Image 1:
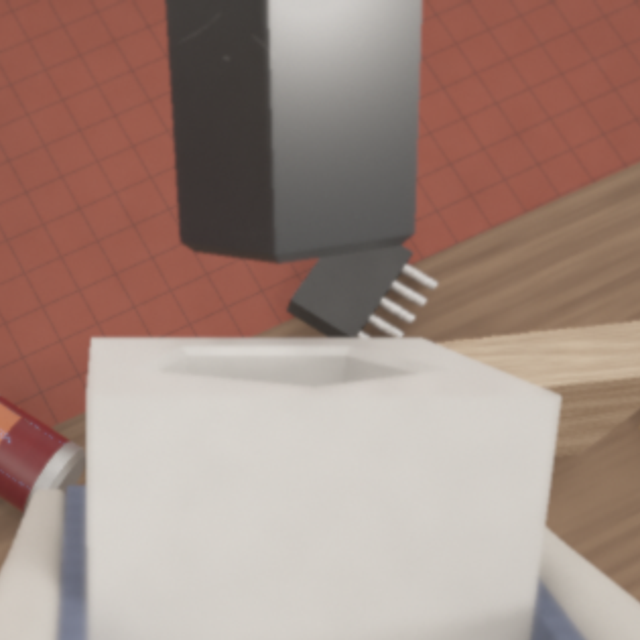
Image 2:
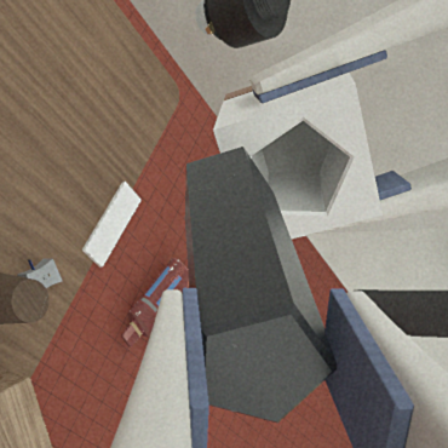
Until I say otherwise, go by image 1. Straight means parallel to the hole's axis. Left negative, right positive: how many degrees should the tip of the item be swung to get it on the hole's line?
-4°
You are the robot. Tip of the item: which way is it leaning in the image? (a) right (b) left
a
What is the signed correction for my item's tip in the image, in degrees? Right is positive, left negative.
-4°
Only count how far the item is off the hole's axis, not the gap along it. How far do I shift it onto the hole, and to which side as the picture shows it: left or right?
1 mm to the left
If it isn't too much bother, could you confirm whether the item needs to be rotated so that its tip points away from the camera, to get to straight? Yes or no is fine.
No
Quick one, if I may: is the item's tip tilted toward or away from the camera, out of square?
Away
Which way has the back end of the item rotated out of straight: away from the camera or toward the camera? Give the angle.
Toward the camera, 8°
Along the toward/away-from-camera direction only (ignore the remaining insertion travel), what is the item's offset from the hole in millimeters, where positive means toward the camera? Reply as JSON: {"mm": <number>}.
{"mm": -20}
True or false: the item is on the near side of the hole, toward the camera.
False
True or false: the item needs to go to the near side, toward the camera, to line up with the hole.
True
